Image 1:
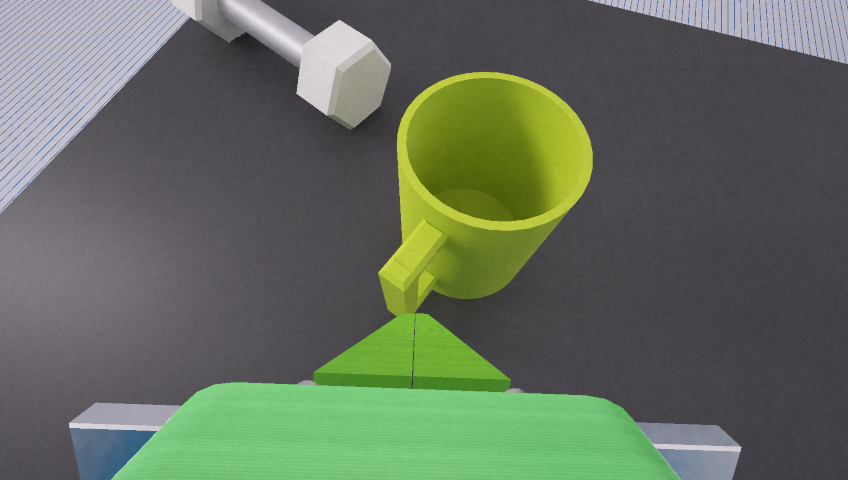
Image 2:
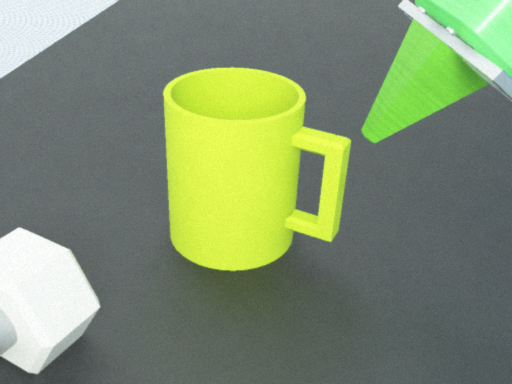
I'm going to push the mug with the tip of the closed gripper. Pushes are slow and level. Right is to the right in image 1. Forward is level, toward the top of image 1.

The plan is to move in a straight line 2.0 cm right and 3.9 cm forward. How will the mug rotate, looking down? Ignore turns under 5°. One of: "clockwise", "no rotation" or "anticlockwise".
no rotation

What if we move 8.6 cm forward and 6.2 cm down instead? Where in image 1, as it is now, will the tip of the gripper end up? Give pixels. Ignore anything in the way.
(415, 198)

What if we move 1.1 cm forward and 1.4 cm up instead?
(415, 277)

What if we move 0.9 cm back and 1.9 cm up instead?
(415, 339)

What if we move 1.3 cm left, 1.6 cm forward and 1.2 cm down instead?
(383, 286)

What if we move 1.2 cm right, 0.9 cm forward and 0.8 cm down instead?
(447, 302)

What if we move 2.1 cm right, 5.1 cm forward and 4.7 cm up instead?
(491, 110)

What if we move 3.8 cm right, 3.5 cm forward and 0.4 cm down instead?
(510, 234)
